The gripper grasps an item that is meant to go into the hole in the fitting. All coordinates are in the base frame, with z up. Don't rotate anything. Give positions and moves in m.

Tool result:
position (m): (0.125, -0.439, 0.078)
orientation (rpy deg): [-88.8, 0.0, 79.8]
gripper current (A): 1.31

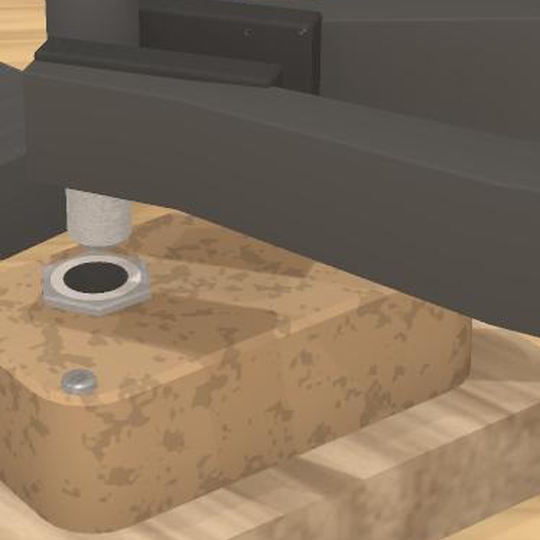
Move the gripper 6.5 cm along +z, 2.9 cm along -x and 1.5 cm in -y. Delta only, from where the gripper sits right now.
(-0.029, -0.015, 0.065)

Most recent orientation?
[-88.8, 0.0, 79.8]

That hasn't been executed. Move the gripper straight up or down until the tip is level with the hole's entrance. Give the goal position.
(0.125, -0.439, 0.071)
